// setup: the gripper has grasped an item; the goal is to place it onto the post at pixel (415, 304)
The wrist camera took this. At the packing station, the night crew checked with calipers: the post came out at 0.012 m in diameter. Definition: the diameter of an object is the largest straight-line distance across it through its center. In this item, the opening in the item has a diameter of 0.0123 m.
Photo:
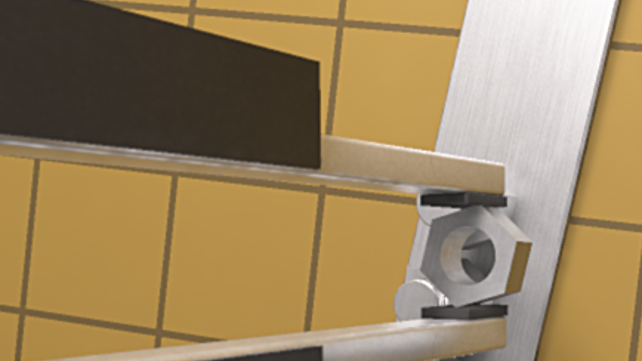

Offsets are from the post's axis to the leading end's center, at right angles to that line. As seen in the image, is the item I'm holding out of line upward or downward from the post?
upward

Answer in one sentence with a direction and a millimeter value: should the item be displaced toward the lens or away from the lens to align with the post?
It should be displaced 22.1 mm away from the lens.
